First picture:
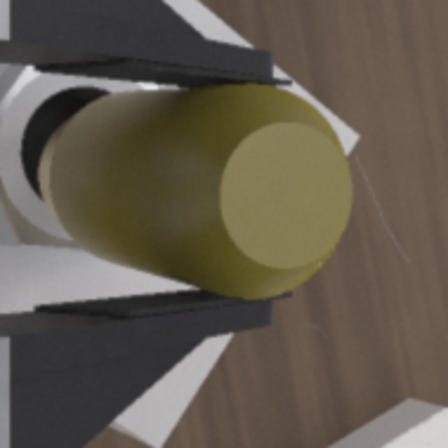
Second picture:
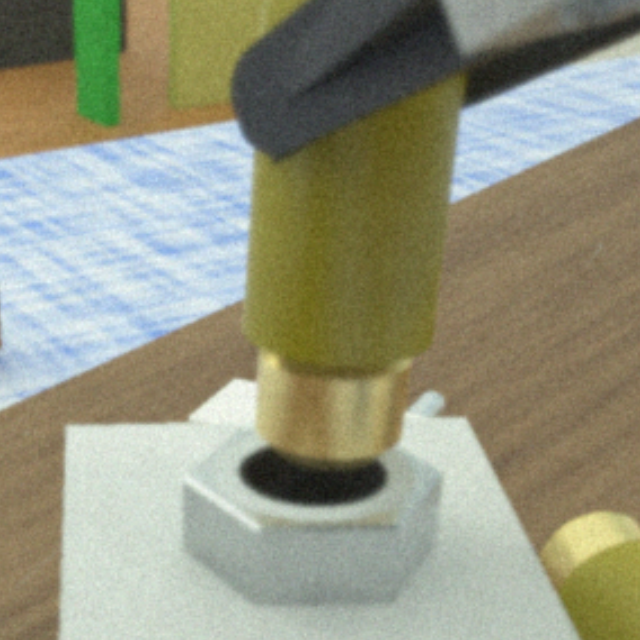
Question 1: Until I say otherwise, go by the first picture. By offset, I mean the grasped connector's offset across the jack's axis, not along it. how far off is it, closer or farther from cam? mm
farther, 0.8 mm
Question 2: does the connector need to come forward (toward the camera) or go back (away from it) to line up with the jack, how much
forward, 0.8 mm
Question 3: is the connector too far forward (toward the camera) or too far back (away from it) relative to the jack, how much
too far back, 0.8 mm
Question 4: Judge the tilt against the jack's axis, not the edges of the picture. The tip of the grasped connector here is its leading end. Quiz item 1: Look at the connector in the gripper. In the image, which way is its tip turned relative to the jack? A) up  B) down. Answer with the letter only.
A
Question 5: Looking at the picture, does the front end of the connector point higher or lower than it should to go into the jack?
higher
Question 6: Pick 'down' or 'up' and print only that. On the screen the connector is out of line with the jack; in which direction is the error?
down
